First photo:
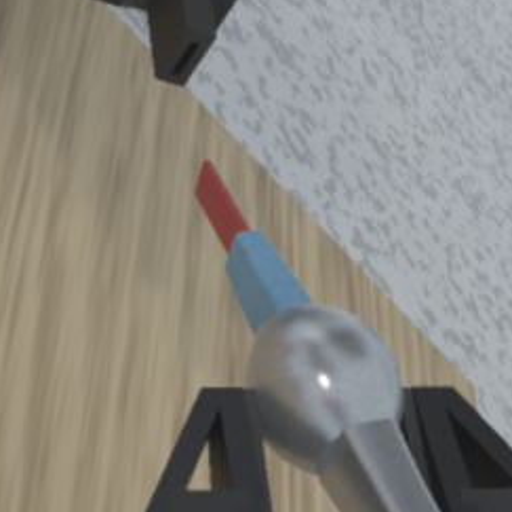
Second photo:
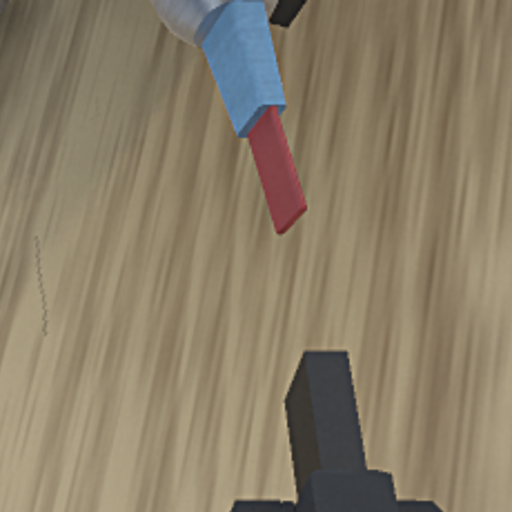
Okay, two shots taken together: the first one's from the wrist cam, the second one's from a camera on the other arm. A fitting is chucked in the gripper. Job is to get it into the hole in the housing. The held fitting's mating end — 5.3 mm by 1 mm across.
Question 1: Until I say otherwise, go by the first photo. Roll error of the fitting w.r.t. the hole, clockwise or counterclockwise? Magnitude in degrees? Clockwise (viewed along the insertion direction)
counterclockwise, 15°

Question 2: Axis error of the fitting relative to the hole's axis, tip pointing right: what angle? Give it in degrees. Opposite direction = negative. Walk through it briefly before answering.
Tip at [202, 177]
30 mm back along its center line: [315, 379]
If it were straight, that would be at [235, 407]
The difference has a component of 83.6 px right
At about 10.5 px/mm, that's 83.6 / 10.5 = 8.0 mm
Its rear end leans asin(8.0 / 30) = 15° that way, so its tip points left
=> -15

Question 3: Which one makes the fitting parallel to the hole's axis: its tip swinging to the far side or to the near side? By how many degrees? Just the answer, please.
near side, 3°
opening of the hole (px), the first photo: [185, 58]
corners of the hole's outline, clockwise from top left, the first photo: [191, 40], [200, 43], [178, 76], [170, 73]
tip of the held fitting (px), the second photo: [291, 221]
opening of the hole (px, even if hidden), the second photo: [314, 376]
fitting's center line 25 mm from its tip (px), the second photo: [229, 16]
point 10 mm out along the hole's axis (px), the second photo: [302, 291]
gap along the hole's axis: 18.8 mm
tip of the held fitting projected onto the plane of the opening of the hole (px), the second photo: [314, 376]
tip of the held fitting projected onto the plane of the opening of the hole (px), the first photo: [185, 58]
